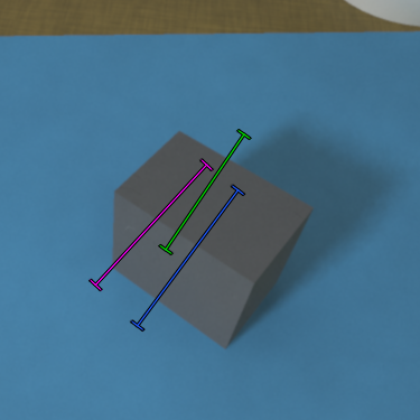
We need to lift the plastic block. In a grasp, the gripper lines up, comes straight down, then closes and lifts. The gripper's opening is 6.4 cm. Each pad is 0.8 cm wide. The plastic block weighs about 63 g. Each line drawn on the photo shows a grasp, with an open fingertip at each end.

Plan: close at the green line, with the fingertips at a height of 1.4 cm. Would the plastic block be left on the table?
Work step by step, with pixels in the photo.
Open fingertips: (165, 249) and (244, 134)
Way in: a finger hits the plastic block at (184, 201).
Answer: Yes
